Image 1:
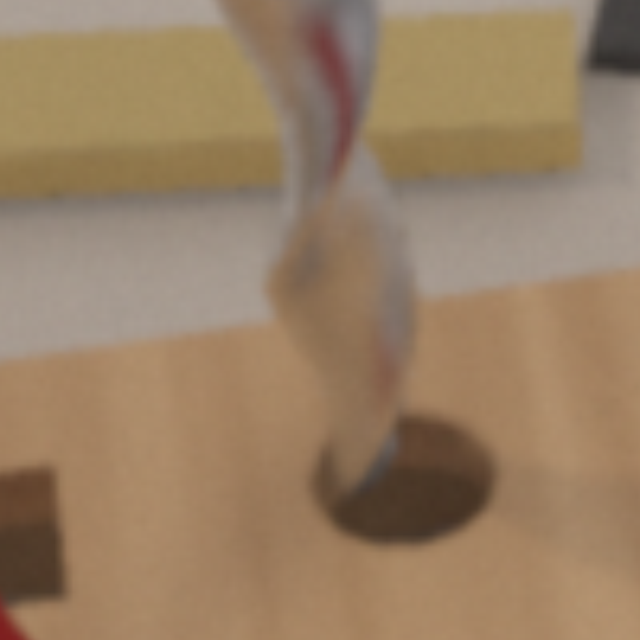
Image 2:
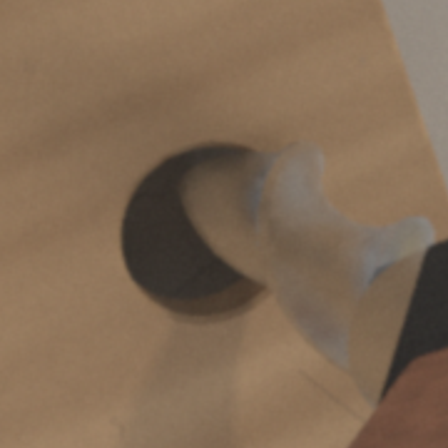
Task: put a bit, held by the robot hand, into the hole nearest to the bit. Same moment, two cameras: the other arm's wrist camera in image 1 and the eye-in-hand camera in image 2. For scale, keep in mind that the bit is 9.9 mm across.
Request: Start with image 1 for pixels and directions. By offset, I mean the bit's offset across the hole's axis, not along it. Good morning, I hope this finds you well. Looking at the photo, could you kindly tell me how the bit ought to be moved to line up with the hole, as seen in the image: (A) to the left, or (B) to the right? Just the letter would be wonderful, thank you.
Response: B
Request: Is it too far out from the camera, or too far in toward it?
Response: Too far out from the camera, 3.6 mm.
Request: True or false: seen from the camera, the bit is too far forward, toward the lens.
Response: False
